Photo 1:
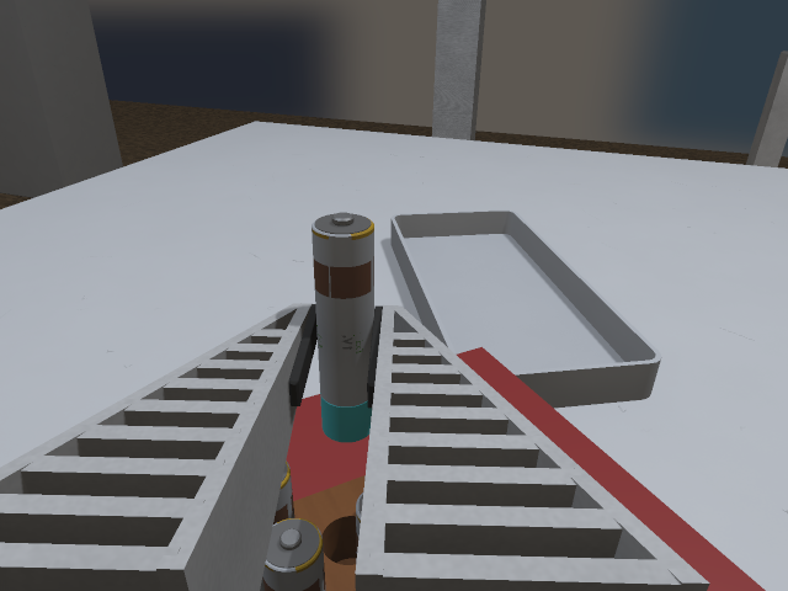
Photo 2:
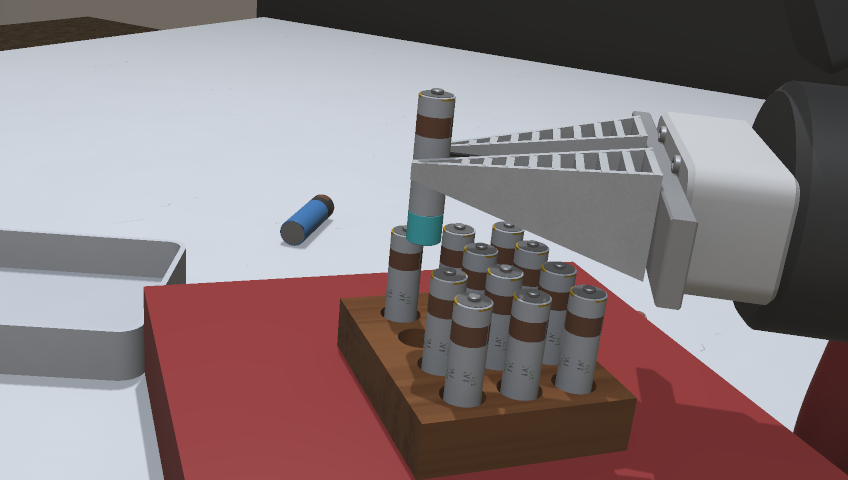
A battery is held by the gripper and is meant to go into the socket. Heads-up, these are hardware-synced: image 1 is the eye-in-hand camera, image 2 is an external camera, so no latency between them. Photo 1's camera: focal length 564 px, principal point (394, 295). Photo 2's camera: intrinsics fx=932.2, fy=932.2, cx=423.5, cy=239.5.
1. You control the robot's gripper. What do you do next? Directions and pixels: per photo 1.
Shift the battery 1.6 mm toward the camera. Then guide it straight in.
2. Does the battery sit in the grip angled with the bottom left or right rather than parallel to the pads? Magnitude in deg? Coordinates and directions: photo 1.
Left, 0.2 degrees
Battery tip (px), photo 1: (348, 426)
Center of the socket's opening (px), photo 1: (349, 539)
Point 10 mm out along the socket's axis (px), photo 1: (348, 508)
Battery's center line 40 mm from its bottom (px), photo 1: (343, 245)
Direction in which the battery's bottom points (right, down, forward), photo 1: [-0.02, 0.88, 0.47]
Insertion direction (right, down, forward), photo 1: [-0.02, 0.88, 0.47]
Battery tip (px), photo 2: (423, 240)
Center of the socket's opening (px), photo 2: (419, 337)
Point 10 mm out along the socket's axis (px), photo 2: (422, 308)
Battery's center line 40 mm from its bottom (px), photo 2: (436, 107)
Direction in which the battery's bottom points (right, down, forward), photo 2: [-0.09, 0.93, 0.35]
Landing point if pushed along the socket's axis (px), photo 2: (413, 336)
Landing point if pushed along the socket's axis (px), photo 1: (351, 533)
